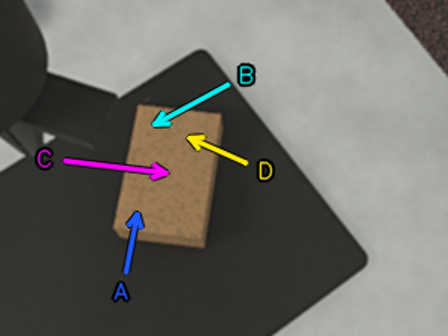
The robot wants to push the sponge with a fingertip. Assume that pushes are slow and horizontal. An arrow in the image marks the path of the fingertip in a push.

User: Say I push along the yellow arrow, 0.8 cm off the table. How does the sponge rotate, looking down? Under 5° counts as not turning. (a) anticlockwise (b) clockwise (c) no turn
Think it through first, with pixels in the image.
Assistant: The push goes from (245, 162) to (189, 138).
In the image, it goes mostly left.
The center of mass is at (170, 175).
The push's line passes above the center of mass.
Pushing left, above the center of mass, turns it counterclockwise.
Answer: a
